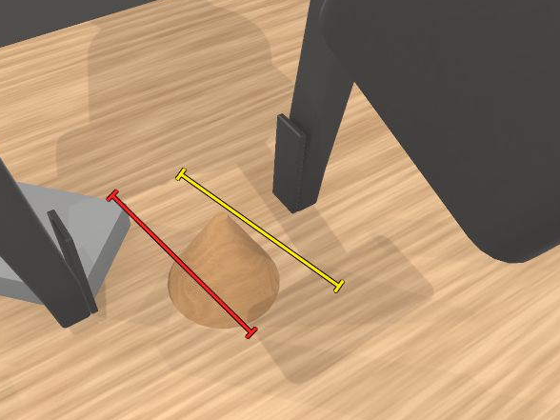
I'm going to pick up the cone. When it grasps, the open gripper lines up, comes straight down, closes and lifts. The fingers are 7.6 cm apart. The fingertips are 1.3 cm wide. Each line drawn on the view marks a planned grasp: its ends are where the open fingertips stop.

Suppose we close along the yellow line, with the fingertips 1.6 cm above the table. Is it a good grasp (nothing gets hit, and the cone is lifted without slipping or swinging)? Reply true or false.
false
